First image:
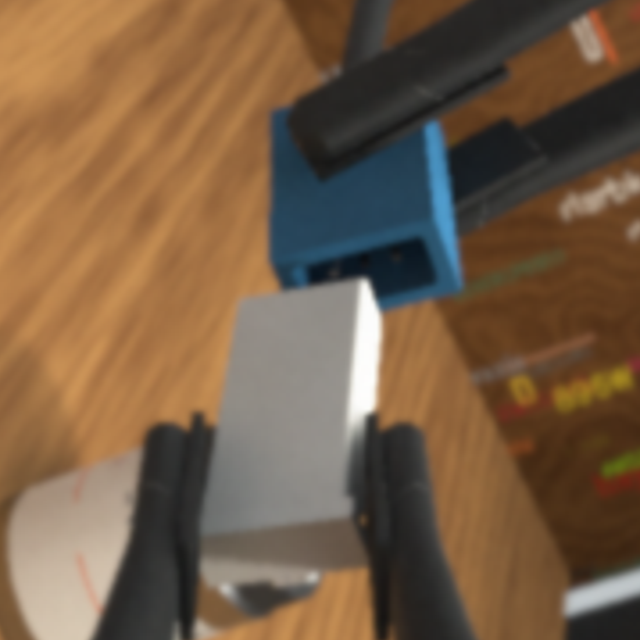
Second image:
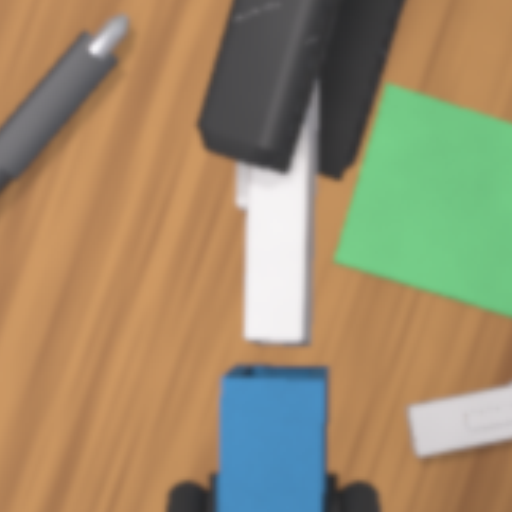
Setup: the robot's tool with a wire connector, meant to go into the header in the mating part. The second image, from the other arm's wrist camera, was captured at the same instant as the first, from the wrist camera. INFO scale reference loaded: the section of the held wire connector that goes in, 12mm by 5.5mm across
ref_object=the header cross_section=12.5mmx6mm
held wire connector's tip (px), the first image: [309, 309]
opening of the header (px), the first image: [365, 276]
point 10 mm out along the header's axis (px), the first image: [369, 350]
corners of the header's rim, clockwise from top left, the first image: [289, 269], [422, 234], [440, 283], [310, 316]
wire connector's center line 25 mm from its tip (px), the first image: [282, 521]
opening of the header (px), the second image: [277, 371]
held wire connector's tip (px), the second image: [279, 343]
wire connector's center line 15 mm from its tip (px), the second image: [283, 186]
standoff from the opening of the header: 0.0022 m
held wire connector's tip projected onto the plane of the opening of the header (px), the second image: [278, 366]
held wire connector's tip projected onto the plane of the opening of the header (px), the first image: [308, 293]

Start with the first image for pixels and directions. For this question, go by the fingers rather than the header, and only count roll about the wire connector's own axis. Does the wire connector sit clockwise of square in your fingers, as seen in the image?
No

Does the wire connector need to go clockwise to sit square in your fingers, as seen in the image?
Yes

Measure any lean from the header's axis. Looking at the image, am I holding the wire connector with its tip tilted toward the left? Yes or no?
No

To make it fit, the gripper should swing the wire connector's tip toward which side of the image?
Left

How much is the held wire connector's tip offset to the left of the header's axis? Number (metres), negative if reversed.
0.0052

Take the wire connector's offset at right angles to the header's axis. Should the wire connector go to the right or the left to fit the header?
It should go to the right.

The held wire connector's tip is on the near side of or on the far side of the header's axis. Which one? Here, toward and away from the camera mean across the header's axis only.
far side

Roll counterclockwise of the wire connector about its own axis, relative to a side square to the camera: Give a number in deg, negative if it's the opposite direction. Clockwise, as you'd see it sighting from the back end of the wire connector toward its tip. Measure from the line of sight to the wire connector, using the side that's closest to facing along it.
22

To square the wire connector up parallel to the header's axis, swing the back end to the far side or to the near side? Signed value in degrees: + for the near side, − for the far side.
2

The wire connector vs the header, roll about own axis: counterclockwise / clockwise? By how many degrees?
clockwise, 2 degrees

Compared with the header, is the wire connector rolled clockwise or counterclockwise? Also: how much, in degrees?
clockwise, 2 degrees

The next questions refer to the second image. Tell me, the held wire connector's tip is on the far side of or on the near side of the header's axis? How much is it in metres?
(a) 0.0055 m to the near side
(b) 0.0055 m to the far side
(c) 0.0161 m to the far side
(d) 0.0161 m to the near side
b

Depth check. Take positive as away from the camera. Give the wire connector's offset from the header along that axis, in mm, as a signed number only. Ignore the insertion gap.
+5.5
